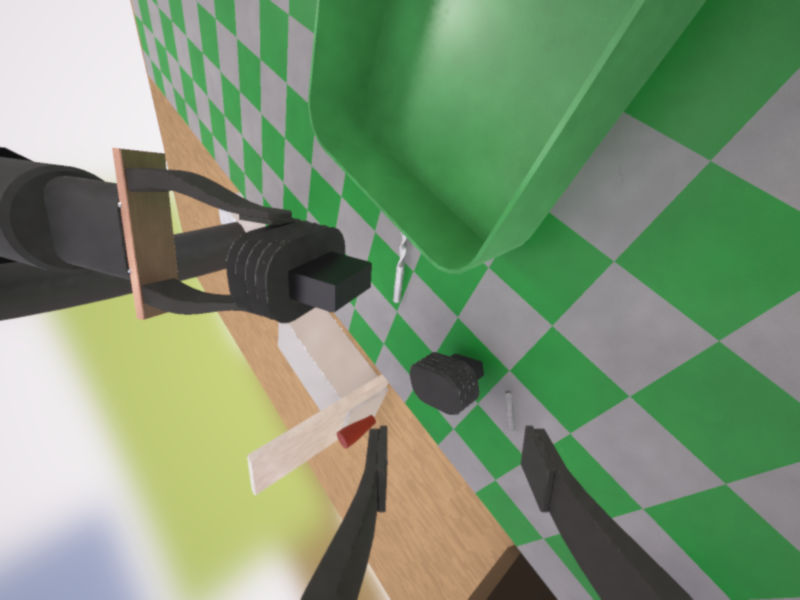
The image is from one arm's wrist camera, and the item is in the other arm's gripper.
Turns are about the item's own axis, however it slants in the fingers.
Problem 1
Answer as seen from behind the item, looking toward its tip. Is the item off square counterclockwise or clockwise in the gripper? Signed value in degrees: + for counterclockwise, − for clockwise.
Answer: -8.3

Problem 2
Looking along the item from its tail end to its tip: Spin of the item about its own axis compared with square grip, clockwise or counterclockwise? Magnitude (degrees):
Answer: 8.3 degrees clockwise
